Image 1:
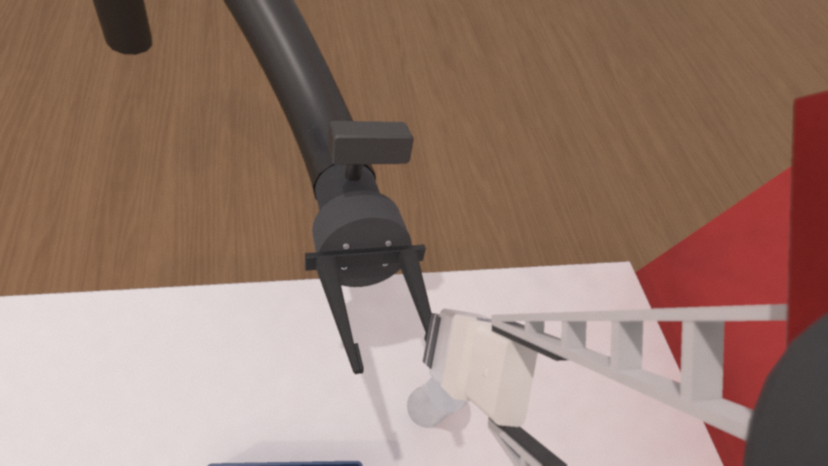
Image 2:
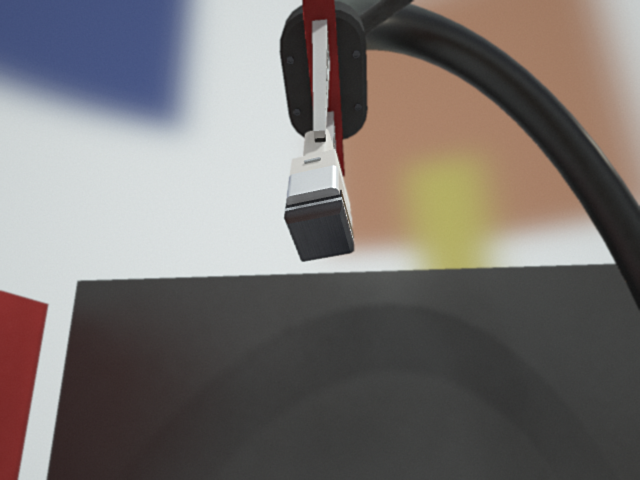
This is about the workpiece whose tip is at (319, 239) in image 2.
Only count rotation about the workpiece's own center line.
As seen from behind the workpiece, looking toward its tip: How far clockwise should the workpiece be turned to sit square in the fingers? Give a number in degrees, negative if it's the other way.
-10

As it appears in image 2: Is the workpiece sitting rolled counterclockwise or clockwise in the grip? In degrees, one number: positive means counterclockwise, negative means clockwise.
+10

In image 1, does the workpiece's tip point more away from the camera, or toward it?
Away

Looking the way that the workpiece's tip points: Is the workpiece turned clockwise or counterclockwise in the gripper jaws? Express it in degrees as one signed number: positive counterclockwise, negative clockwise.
-10
